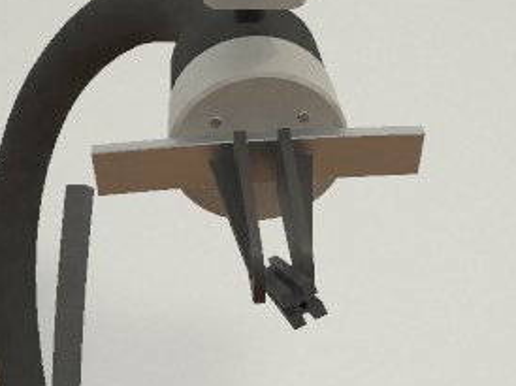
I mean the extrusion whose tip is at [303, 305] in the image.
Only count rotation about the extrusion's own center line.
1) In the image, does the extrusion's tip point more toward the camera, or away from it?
Toward

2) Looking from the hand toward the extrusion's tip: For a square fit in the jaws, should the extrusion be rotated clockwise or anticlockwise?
Anticlockwise

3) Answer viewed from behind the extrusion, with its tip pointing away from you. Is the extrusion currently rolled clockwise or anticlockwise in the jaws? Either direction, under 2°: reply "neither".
Clockwise
